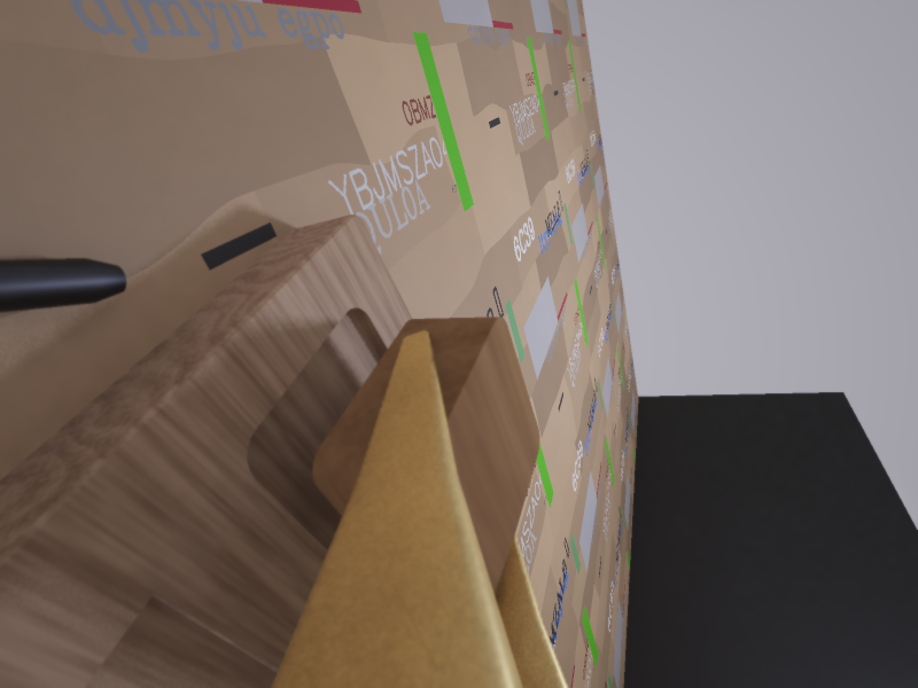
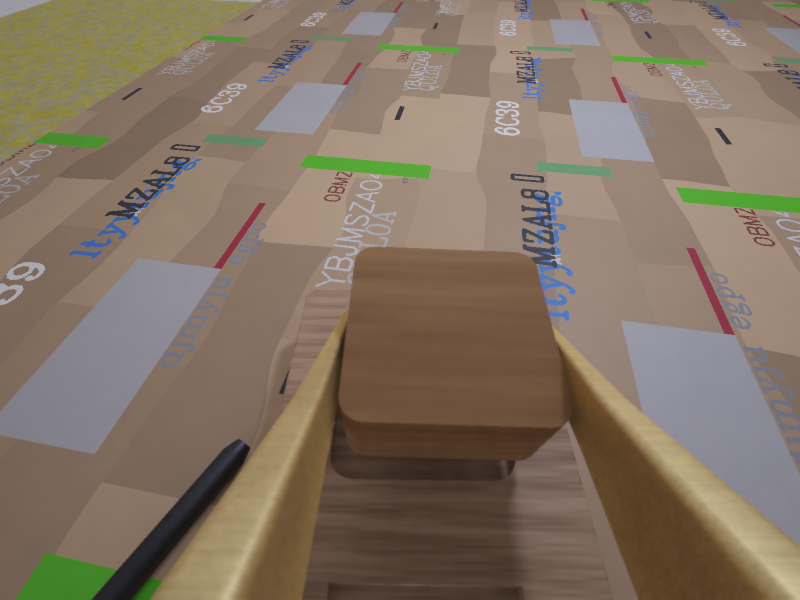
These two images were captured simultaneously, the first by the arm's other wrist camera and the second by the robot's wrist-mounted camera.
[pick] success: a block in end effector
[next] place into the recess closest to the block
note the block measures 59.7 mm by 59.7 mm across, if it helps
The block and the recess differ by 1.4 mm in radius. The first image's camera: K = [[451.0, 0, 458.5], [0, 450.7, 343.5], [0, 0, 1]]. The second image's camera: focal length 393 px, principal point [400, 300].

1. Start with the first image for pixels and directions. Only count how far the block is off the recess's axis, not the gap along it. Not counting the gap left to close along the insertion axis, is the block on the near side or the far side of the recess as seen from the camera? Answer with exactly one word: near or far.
far
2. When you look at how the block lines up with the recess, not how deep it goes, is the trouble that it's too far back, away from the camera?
Yes
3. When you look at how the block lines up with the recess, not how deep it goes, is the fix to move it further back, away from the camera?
No
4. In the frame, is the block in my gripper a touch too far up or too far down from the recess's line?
down
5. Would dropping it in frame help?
No
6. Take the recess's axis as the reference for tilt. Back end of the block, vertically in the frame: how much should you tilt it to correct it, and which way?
5°, up
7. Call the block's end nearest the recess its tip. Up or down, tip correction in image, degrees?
Down 5°
